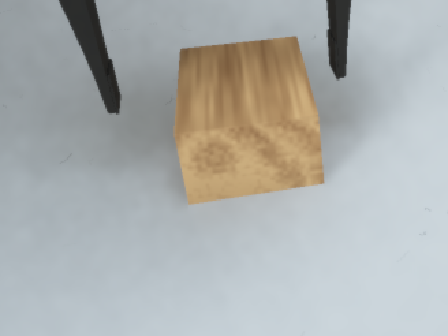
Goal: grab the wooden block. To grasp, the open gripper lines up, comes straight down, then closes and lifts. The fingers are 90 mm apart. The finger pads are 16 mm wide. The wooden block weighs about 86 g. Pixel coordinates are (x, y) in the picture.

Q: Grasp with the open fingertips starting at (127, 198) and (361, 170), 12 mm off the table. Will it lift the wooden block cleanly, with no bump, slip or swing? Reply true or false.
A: false
